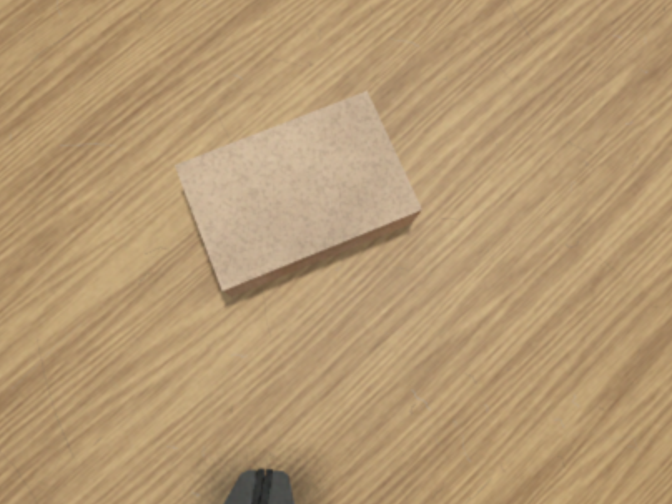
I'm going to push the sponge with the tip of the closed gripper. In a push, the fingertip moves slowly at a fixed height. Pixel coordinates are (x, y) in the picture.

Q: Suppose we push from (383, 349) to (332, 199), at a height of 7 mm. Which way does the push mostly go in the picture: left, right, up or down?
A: up

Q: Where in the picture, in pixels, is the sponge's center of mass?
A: (298, 195)

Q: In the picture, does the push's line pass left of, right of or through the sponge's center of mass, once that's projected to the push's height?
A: Right of it

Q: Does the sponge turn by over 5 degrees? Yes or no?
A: Yes
